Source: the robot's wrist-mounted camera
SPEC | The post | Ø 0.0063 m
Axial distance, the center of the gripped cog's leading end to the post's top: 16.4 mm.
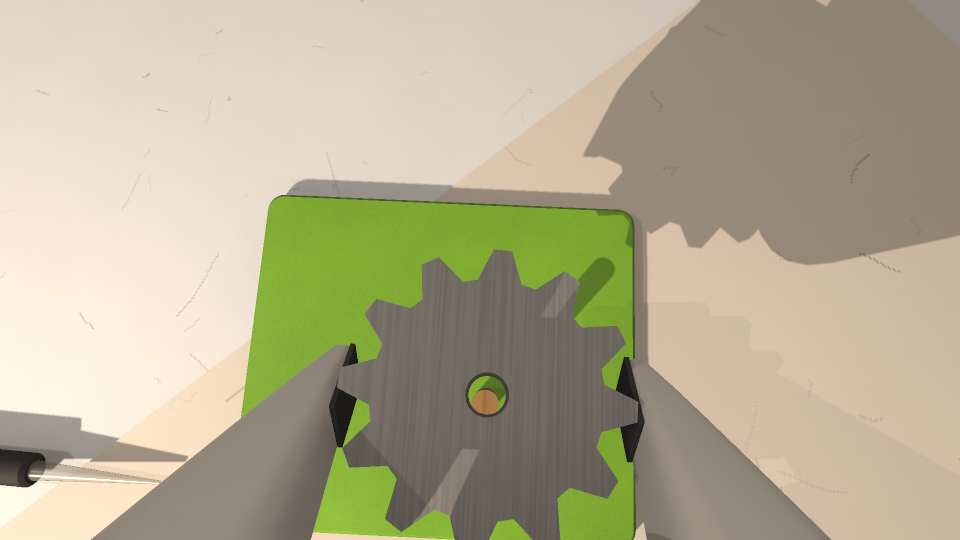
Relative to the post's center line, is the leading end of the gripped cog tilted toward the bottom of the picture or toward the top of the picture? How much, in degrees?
2 deg down
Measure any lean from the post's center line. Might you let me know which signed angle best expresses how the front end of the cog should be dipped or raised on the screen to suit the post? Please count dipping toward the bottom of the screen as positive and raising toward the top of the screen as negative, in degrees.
-2°
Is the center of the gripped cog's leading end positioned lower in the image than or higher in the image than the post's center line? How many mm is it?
2.4 mm higher
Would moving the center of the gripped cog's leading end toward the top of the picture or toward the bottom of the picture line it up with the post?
Down
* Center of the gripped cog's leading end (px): (487, 395)
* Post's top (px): (484, 403)
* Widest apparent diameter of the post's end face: 28 px
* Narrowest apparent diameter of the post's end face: 27 px
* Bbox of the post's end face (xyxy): [471, 389, 498, 417]
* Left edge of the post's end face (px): (471, 403)
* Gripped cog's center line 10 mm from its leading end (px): (487, 394)
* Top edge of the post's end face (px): (484, 389)
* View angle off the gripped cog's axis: 0 deg
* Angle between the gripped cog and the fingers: 49 deg
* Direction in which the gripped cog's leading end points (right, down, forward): [0.00, 0.22, 0.97]
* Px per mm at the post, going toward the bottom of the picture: 4.5
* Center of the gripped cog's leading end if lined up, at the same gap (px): (484, 407)
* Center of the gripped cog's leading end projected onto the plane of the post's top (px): (487, 392)
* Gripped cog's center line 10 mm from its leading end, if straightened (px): (487, 396)
